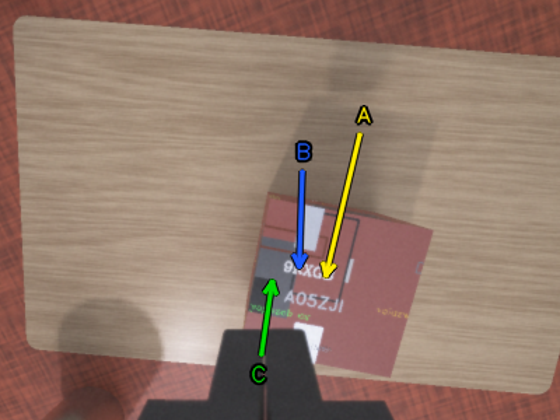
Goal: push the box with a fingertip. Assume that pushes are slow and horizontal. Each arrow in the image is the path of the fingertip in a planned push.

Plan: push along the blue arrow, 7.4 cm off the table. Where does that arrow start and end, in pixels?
From (302, 171) to (299, 266)

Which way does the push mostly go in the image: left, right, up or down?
down

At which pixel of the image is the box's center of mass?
(319, 270)

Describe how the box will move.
It slides, and turns counterclockwise by about 20° (seen from above).
